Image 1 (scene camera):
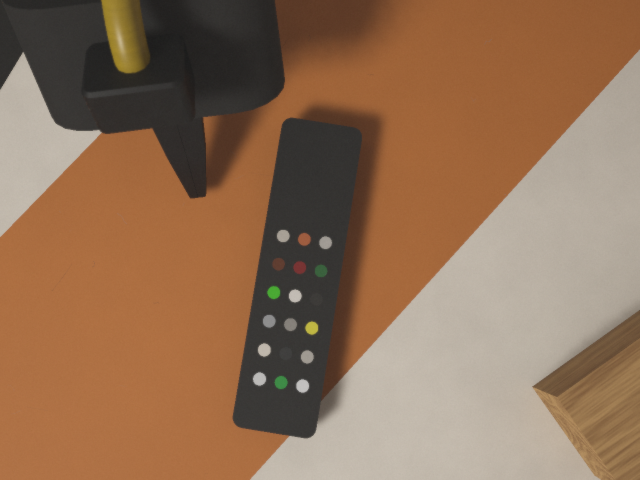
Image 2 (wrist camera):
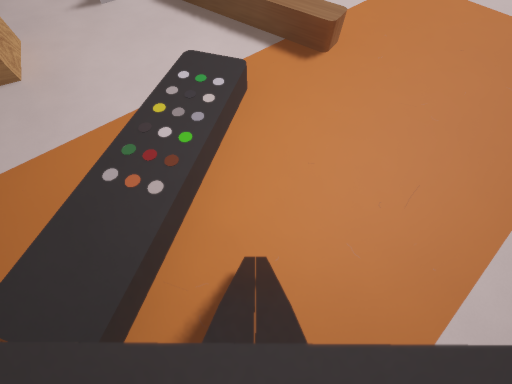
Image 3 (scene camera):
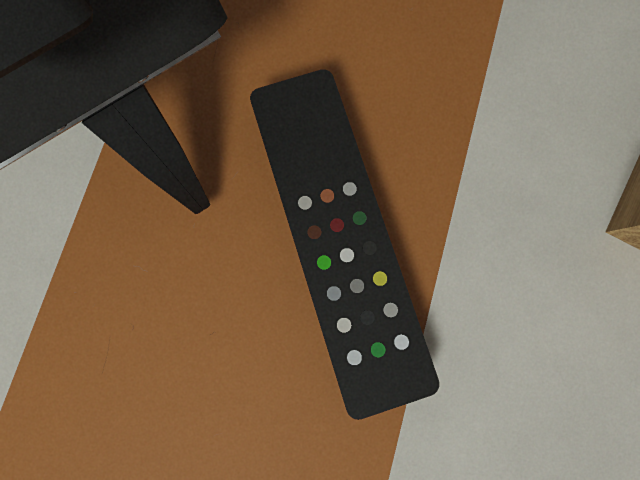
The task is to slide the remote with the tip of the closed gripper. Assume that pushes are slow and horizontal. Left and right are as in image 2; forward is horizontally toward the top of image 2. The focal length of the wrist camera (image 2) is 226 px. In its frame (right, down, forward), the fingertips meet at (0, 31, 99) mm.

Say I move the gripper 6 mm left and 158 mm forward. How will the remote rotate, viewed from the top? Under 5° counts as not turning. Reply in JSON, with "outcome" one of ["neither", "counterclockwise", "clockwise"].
{"outcome": "neither"}

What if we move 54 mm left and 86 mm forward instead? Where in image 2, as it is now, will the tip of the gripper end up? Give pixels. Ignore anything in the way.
(169, 120)

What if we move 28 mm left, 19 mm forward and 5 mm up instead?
(195, 217)
